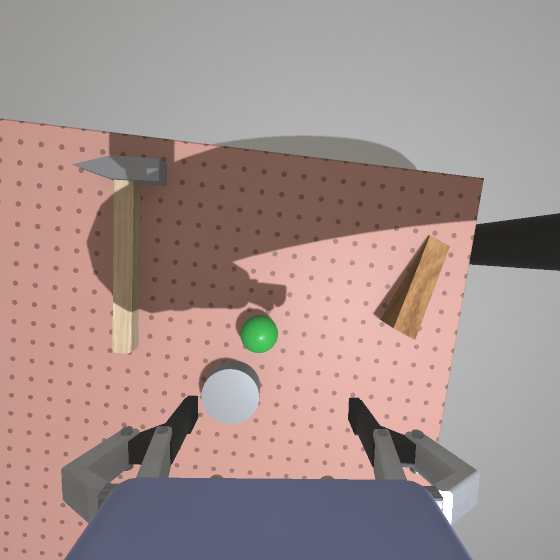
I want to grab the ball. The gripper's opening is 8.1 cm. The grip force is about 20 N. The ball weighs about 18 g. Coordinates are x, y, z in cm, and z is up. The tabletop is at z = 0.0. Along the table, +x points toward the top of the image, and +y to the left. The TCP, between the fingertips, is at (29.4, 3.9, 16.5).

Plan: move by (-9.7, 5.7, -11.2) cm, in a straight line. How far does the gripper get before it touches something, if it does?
All the way

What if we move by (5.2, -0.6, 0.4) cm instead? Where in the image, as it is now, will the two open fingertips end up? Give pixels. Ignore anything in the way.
(205, 313) and (363, 315)

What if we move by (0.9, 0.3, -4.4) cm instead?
(209, 362) and (328, 363)

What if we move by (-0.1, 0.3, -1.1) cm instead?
(198, 398) and (339, 400)

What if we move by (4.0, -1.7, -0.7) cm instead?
(231, 329) and (377, 332)
